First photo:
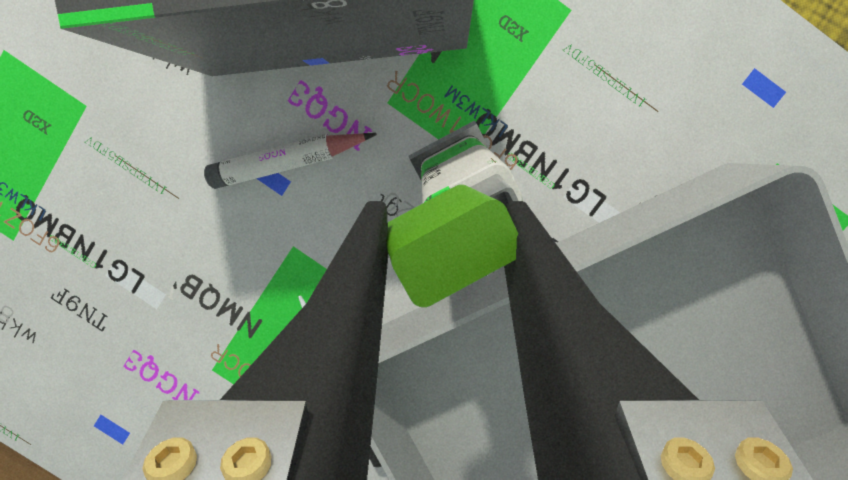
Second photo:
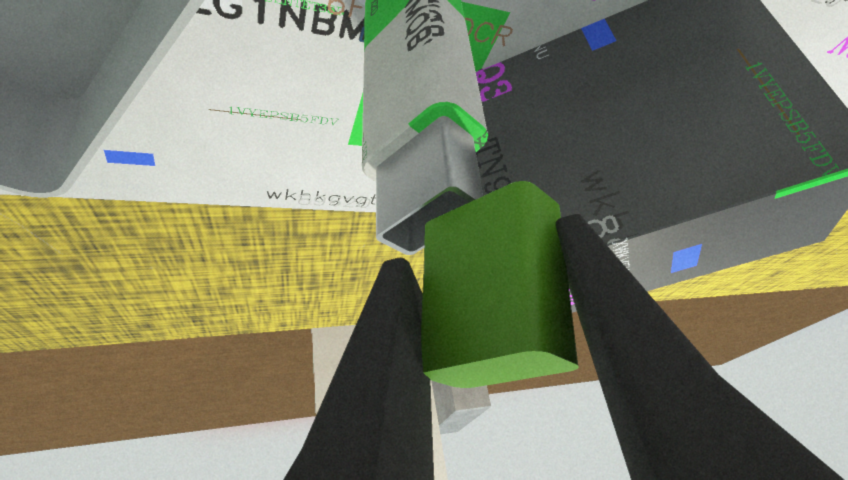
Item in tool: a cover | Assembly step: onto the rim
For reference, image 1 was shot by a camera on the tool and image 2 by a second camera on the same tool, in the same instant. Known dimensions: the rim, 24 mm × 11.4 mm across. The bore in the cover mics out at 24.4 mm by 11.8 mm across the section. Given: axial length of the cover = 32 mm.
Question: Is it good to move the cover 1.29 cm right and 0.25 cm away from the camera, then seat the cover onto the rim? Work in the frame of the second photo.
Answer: Not yet. That move goes the wrong way. Tilt the cover's back end 6° right and 6° toward the camera, pivoting on its leading end. Move the cover 1.29 cm left and 0.25 cm away from the camera. Then push it straight on.
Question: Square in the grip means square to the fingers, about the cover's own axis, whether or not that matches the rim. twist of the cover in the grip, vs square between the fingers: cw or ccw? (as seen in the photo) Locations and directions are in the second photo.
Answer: ccw
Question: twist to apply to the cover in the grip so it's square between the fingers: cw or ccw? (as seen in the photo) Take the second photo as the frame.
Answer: cw
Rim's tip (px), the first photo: [481, 222]
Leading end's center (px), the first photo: [434, 226]
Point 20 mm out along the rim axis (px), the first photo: [491, 244]
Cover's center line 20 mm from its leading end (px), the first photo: [447, 242]
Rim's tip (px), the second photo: [429, 223]
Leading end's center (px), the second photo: [489, 216]
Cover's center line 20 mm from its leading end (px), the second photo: [492, 307]
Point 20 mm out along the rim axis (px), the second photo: [436, 305]
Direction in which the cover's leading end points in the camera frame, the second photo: [0.03, -0.87, 0.49]
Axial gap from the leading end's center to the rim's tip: 0.23 cm
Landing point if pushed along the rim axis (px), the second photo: [488, 208]
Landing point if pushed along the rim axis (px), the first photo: [434, 224]
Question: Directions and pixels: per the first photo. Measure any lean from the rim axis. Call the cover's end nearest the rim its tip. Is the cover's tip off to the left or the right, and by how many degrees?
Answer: The left, 8°
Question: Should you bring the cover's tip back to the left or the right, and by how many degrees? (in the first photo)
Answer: The right, 8°
